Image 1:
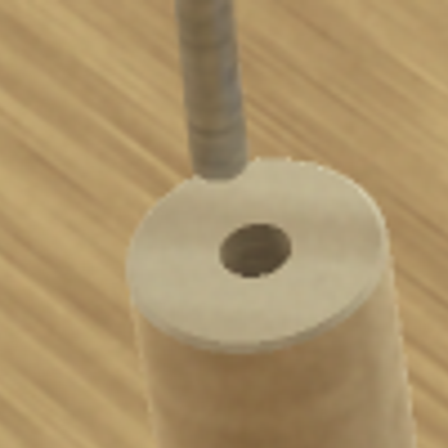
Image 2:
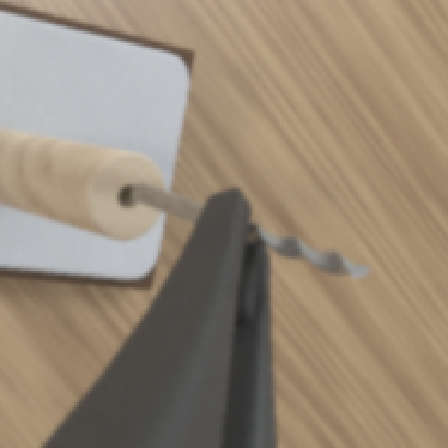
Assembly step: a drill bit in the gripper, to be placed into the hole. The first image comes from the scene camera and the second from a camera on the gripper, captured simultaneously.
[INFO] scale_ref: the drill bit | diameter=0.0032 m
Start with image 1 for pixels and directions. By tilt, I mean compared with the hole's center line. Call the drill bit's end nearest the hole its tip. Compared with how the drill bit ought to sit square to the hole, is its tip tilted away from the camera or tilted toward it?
Away from the camera
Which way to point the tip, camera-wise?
Toward the camera.
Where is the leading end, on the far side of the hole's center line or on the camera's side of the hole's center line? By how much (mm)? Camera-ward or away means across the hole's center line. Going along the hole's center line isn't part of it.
1.7 mm to the far side
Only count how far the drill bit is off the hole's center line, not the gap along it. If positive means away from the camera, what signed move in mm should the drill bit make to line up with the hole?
-1.7 mm
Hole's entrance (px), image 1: [255, 250]
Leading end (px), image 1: [219, 162]
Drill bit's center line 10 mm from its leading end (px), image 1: [208, 47]
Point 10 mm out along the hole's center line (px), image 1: [236, 125]
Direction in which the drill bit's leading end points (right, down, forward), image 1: [0.22, 0.51, 0.83]
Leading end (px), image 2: [139, 192]
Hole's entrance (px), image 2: [128, 196]
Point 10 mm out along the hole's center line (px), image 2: [162, 205]
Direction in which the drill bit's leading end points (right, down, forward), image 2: [-0.64, -0.17, 0.75]
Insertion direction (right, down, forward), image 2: [-0.61, -0.08, 0.79]
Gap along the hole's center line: 5.5 mm
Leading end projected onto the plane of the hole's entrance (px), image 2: [120, 187]
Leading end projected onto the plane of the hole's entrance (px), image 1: [230, 231]
